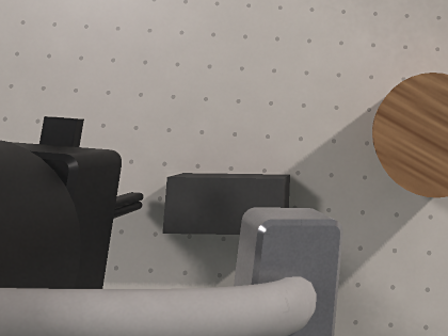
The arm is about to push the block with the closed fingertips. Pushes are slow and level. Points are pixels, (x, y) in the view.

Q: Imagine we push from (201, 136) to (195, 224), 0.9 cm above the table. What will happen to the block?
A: It slides, and turns counterclockwise by about 45° (seen from above).
